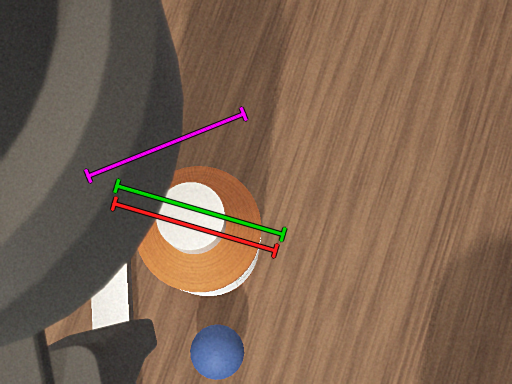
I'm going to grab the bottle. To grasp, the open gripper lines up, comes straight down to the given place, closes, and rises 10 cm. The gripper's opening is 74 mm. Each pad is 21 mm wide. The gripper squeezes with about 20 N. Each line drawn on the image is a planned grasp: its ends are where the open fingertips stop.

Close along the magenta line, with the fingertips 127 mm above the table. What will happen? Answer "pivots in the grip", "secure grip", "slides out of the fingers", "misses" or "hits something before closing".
misses
